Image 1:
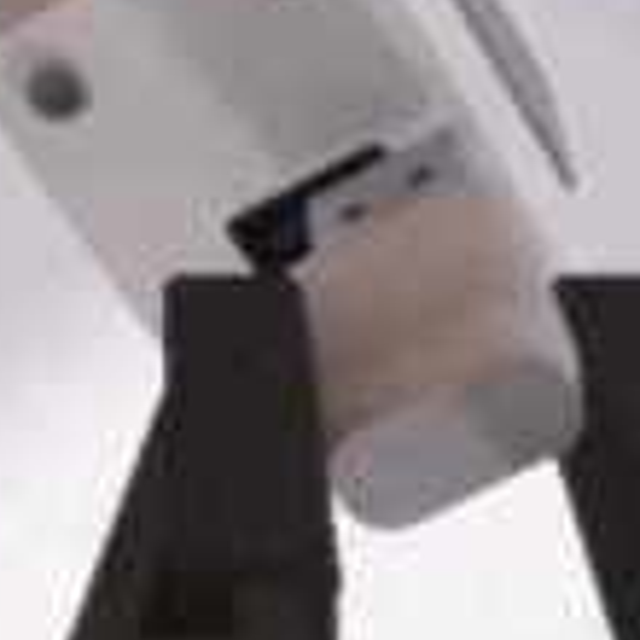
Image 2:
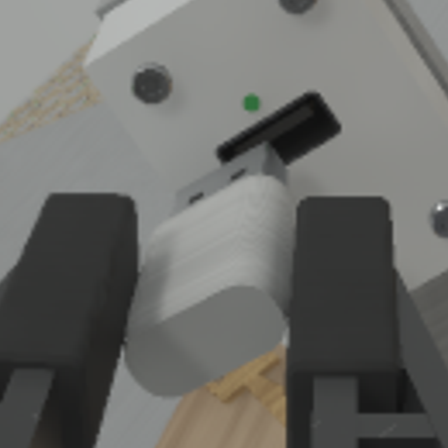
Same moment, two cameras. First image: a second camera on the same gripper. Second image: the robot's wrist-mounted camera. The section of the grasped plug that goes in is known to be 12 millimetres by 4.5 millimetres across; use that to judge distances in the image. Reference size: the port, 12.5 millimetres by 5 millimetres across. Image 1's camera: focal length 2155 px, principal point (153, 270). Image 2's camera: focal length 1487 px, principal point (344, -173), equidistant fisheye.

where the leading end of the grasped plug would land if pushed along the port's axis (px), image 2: (233, 172)
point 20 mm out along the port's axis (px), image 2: (278, 209)
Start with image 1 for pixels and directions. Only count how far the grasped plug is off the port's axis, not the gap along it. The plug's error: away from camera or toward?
Toward the camera.
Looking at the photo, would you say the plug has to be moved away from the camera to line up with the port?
Yes
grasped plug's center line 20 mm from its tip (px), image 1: (424, 317)
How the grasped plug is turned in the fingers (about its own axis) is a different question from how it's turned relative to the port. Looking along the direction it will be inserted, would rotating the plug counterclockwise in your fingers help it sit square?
No
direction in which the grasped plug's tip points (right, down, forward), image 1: [0.00, -0.45, 0.89]
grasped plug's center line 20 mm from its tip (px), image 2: (217, 263)
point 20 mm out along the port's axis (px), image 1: (327, 353)
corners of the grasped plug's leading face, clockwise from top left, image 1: (304, 201), (452, 120), (482, 170), (335, 249)
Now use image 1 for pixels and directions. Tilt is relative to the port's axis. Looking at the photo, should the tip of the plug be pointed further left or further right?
It should be pointed further right.
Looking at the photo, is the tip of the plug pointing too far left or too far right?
It's pointing too far left.
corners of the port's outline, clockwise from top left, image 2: (218, 151), (313, 93), (338, 129), (243, 186)
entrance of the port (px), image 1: (319, 212)
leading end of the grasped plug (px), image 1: (393, 186)
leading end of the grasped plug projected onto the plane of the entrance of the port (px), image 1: (390, 168)
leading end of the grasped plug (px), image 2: (232, 181)
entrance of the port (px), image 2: (278, 140)
